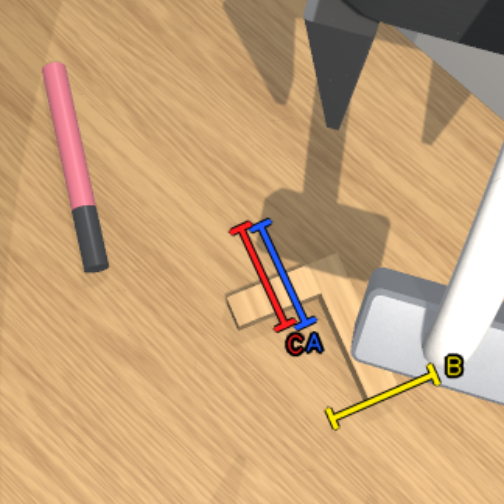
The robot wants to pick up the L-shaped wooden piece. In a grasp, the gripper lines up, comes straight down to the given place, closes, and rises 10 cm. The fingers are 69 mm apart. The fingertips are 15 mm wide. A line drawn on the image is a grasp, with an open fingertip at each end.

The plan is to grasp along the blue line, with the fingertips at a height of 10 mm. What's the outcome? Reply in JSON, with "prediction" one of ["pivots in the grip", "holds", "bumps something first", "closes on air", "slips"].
{"prediction": "holds"}
